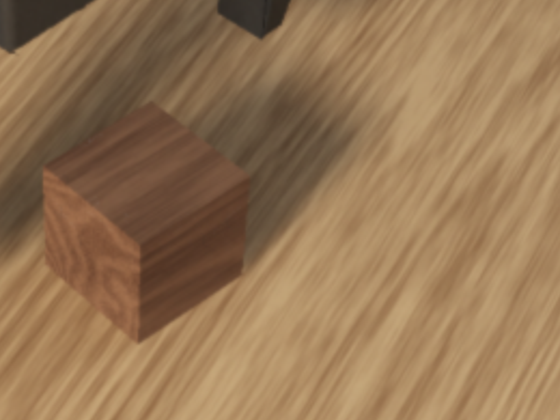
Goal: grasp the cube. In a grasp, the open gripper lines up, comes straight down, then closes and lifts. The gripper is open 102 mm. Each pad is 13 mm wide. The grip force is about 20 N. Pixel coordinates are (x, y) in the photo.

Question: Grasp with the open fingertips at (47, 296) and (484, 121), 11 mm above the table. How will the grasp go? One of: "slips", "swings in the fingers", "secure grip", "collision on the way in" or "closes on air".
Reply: secure grip
